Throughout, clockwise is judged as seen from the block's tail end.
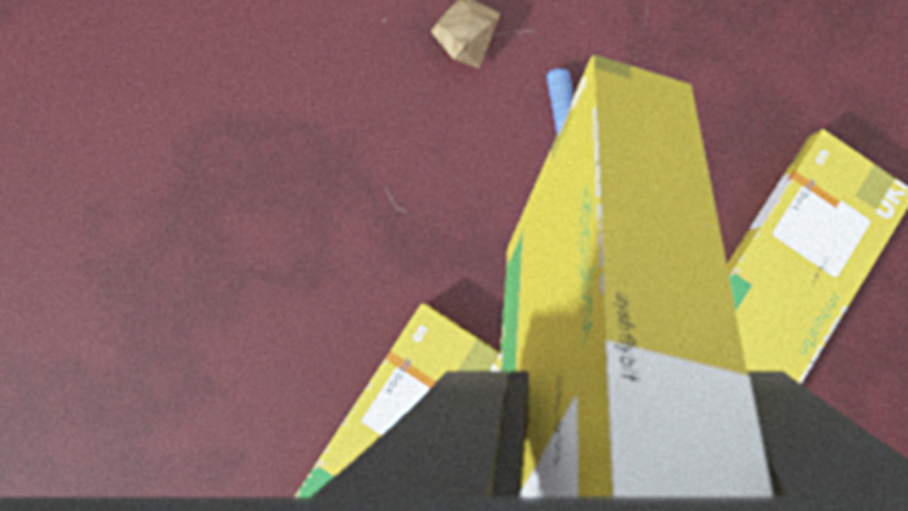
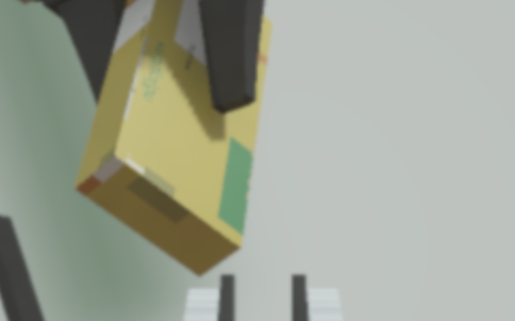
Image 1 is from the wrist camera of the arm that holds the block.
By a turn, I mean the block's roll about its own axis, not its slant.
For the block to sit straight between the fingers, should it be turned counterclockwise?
yes
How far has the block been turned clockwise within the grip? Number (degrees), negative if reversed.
20
